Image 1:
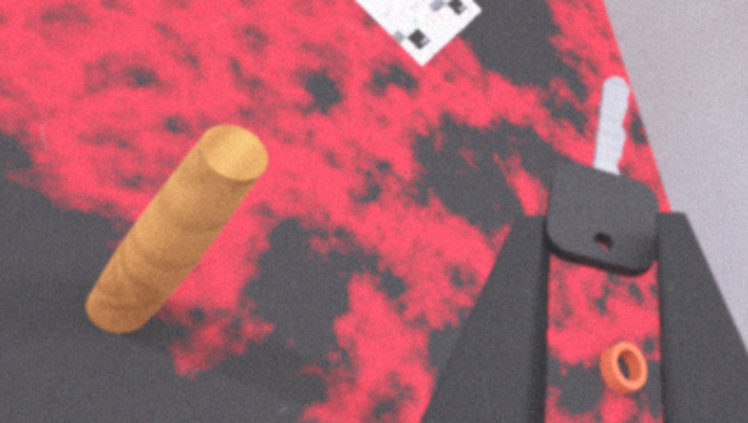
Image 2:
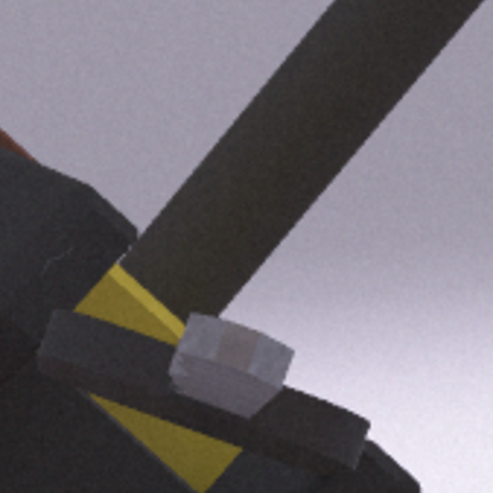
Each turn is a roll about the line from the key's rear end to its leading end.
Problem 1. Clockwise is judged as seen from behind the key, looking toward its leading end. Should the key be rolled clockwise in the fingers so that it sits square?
no
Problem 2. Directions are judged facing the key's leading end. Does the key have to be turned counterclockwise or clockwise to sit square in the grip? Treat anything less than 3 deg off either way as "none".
clockwise
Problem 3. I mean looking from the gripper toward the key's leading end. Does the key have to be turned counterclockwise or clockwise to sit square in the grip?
counterclockwise
